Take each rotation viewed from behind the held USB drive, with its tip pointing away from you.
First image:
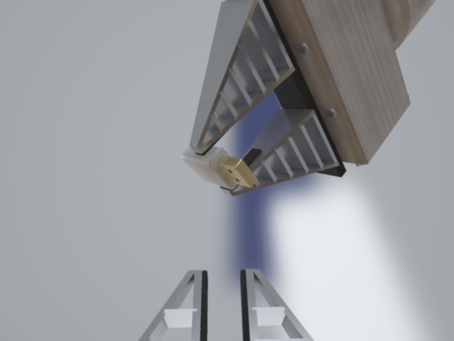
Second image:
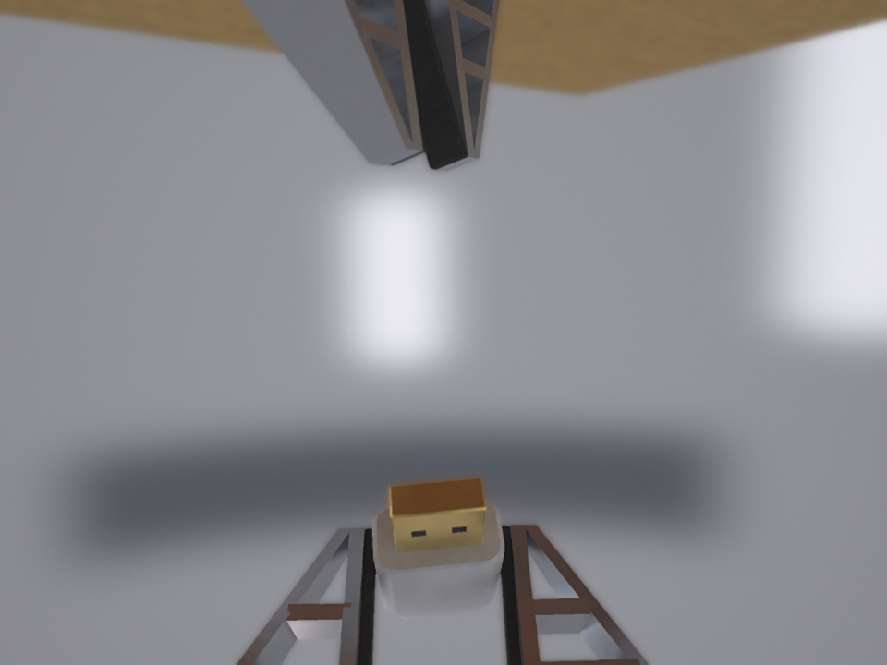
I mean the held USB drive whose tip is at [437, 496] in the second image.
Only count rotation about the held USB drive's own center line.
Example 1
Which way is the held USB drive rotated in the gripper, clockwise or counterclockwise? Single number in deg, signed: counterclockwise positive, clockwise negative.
-5
